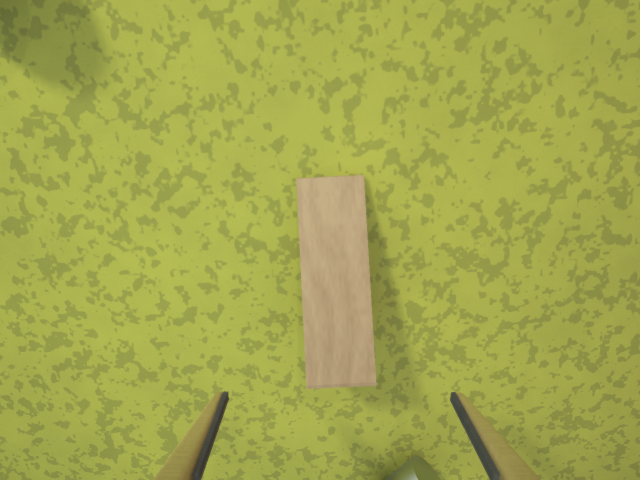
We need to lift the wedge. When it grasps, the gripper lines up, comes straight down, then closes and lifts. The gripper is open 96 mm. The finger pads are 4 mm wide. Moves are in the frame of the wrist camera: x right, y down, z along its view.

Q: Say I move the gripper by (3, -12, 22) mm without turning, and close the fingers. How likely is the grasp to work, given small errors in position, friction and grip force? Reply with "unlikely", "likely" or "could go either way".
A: could go either way

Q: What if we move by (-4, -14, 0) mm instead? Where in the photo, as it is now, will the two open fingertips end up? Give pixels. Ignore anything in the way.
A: (219, 361) and (440, 362)

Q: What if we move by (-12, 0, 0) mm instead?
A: (200, 394) and (421, 395)

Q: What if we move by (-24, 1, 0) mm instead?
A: (174, 397) and (395, 398)

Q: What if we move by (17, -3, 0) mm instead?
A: (268, 387) and (489, 388)

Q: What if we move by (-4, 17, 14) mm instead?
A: (227, 417) and (429, 418)

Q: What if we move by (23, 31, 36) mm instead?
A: (290, 421) and (468, 422)

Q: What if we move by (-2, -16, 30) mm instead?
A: (240, 337) and (424, 338)
